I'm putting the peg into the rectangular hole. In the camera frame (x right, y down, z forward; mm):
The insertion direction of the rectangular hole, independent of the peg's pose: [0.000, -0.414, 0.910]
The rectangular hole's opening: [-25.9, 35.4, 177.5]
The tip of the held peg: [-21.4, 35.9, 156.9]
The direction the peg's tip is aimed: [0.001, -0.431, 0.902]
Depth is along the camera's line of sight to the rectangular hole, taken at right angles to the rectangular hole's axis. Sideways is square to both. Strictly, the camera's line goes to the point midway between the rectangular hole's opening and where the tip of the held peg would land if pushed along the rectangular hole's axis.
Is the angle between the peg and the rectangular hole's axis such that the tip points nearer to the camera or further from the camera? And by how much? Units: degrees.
nearer, 1 degree
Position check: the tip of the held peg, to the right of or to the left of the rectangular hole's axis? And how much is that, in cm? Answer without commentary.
right, 0.25 cm
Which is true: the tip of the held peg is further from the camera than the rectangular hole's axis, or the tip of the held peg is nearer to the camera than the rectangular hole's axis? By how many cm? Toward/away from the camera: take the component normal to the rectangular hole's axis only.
nearer, 0.88 cm
